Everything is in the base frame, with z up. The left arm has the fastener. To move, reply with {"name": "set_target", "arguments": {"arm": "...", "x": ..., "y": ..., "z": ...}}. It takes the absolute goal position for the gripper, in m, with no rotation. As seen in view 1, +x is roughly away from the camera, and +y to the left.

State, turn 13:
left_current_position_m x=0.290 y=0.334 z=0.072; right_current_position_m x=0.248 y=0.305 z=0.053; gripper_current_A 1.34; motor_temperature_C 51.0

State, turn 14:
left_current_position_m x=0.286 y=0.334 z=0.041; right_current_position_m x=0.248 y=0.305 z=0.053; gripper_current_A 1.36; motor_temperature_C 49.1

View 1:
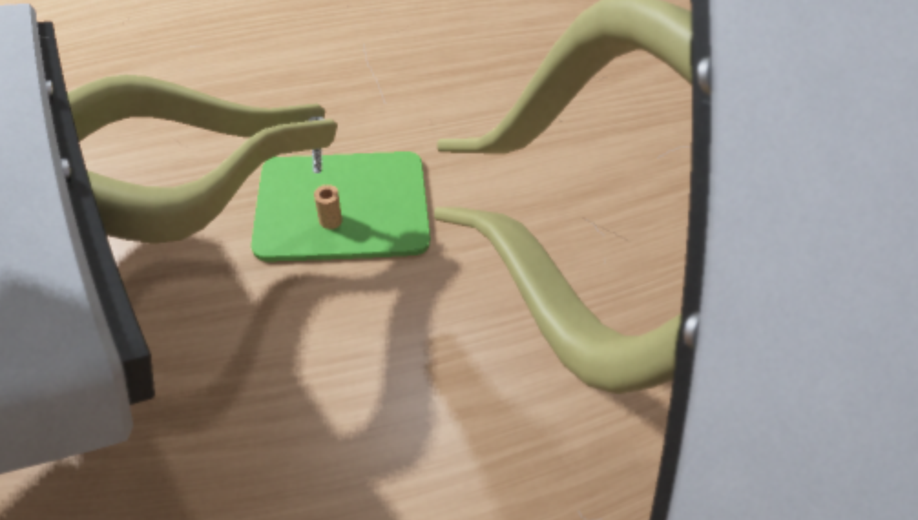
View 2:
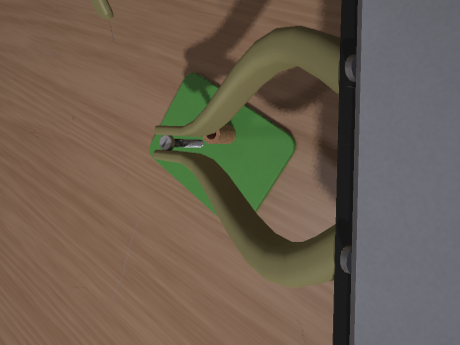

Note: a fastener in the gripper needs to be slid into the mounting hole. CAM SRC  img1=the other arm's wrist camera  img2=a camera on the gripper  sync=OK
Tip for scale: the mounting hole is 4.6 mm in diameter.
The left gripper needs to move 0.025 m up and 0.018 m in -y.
{"name": "set_target", "arguments": {"arm": "left", "x": 0.286, "y": 0.316, "z": 0.066}}
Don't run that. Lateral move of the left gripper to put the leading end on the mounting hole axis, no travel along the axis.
{"name": "set_target", "arguments": {"arm": "left", "x": 0.283, "y": 0.332, "z": 0.041}}
